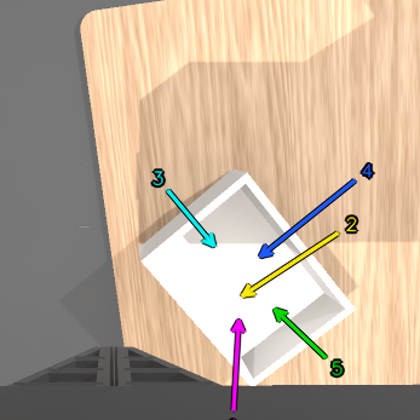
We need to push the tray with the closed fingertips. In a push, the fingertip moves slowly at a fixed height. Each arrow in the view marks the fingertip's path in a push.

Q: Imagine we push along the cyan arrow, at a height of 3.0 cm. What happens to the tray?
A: It slides along with almost no turn.
